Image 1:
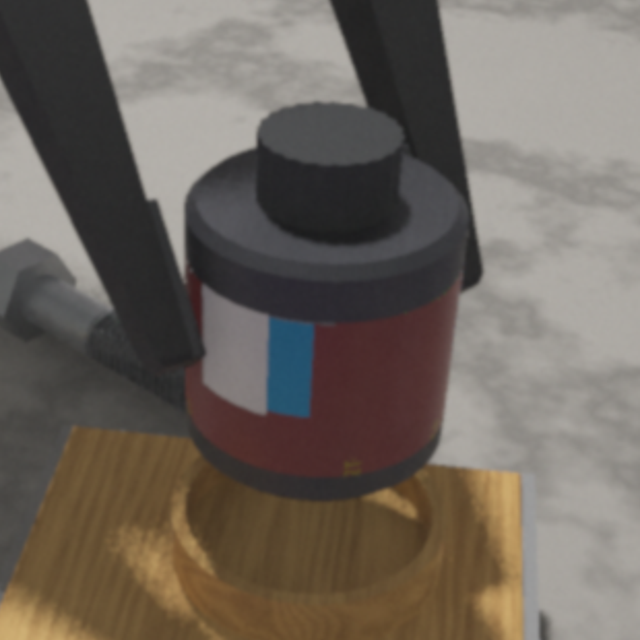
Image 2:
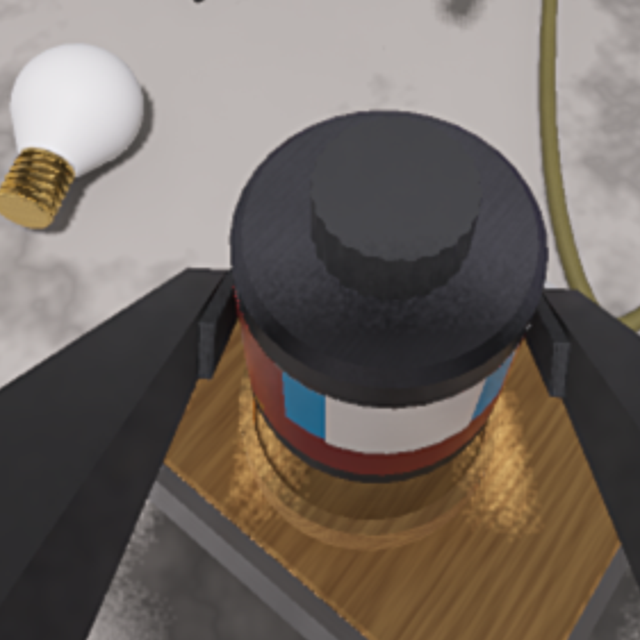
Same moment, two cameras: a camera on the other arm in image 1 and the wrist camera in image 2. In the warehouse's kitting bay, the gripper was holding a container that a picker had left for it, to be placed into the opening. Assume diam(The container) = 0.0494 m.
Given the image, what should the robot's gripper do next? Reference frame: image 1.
It's lined up and straight, so guide it straight in.
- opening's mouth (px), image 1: (309, 507)
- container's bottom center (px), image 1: (314, 426)
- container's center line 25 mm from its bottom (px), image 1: (320, 317)
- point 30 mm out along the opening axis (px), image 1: (316, 388)
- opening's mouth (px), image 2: (371, 396)
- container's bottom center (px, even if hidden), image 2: (376, 357)
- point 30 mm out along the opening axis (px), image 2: (378, 337)
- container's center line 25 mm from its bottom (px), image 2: (383, 300)
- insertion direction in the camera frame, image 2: [-0.08, 0.60, 0.79]
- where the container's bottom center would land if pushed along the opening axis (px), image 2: (371, 396)
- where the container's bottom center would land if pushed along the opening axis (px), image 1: (309, 507)
